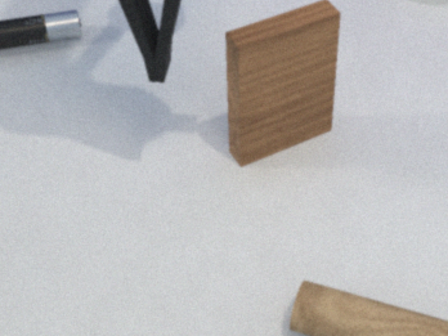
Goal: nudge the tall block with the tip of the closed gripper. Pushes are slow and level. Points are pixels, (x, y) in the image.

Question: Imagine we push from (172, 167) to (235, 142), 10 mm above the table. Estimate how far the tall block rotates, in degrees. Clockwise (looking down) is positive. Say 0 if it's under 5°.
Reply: 0
